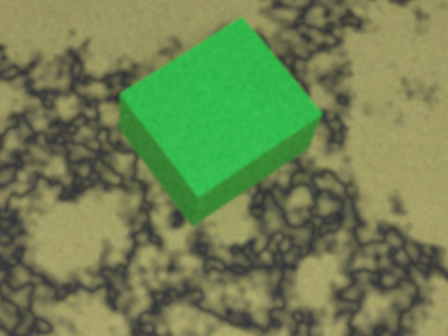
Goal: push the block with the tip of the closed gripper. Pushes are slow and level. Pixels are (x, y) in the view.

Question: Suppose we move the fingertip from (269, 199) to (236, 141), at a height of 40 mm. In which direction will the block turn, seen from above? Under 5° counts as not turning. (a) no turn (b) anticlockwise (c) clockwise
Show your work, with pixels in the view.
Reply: In the view, it goes mostly up.
The center of mass is at (217, 121). Projected to the push's height, it's at (220, 107).
The push's line passes through the center of mass.
Pushing up, through the center of mass, slides it with almost no turn.
Answer: a
